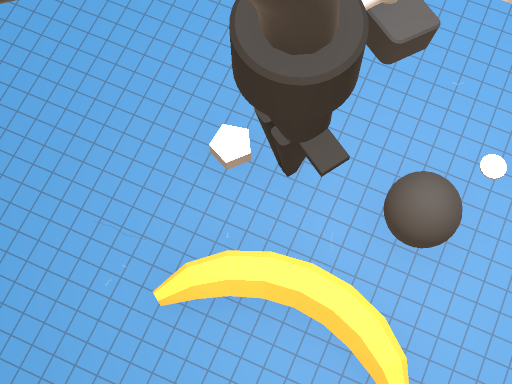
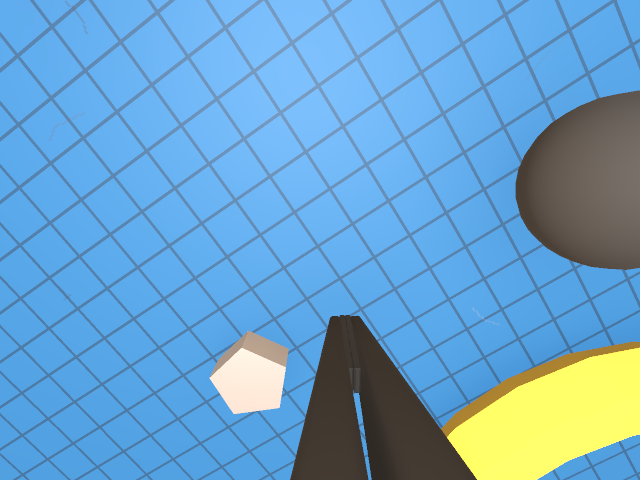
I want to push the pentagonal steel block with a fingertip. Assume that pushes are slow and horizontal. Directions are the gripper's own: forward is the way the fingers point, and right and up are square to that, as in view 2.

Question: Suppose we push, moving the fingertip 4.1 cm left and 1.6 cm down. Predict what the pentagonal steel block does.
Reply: It slides, and turns counterclockwise by about 25° (seen from above).

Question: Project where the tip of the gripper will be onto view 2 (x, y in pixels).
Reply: [252, 358]

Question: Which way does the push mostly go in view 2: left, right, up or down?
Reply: left

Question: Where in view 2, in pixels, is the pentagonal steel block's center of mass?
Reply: [253, 373]

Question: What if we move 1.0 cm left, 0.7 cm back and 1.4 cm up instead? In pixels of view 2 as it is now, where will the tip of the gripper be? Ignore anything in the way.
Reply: [320, 300]

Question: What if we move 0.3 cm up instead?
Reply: [344, 317]
